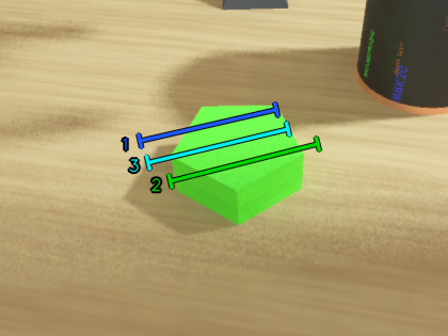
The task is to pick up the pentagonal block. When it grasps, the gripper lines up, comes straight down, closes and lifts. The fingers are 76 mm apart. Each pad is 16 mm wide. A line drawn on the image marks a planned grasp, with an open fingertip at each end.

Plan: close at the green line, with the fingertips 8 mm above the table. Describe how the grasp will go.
It's held firmly, and lifts cleanly.
